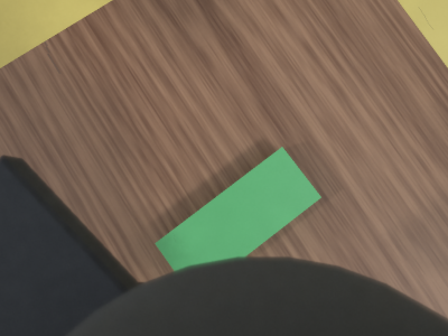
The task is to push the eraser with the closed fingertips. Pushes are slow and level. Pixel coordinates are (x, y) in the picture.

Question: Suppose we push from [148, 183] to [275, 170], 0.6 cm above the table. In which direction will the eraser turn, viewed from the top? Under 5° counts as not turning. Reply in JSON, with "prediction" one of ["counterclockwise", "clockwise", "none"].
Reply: {"prediction": "clockwise"}
